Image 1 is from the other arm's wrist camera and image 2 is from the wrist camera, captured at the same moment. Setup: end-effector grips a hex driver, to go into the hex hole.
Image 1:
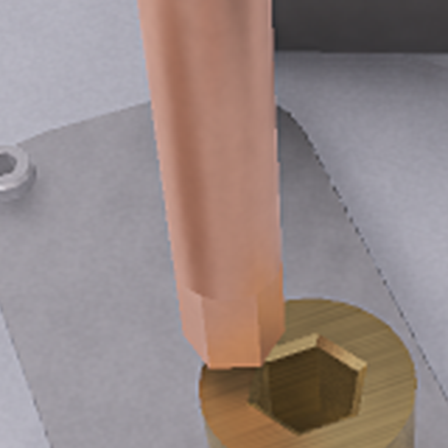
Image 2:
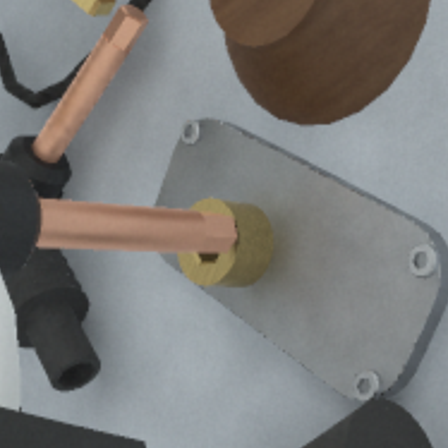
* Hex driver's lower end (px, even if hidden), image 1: (234, 336)
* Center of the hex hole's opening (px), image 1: (307, 383)
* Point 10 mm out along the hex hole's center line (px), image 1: (301, 311)
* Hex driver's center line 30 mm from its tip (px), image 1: (209, 63)
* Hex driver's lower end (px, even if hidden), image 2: (224, 233)
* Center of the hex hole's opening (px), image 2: (206, 241)
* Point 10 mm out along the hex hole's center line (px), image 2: (174, 238)
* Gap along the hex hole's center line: 1.9 mm
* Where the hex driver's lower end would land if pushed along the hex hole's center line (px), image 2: (230, 233)
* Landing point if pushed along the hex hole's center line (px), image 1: (236, 350)
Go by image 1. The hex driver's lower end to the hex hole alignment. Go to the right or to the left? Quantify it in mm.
Right, 6.1 mm
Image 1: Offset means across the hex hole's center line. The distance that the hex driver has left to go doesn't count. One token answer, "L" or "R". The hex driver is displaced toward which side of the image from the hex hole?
L
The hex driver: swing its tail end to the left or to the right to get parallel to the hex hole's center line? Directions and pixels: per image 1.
Left
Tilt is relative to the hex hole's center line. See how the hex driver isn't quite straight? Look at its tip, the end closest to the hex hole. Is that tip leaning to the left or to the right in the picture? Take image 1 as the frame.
Left
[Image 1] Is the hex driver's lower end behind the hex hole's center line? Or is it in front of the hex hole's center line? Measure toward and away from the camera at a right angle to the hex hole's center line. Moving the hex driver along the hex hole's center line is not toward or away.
Behind
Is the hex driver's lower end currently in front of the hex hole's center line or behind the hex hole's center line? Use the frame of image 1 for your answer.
Behind
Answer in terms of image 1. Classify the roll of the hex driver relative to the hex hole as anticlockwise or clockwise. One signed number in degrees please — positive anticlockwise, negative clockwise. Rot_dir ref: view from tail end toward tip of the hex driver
-18.2
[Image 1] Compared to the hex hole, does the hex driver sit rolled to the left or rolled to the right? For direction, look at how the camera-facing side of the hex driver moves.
Left
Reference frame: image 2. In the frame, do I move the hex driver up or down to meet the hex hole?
down
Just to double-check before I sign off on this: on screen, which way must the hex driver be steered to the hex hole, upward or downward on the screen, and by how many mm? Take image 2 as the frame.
Downward, 2.3 mm
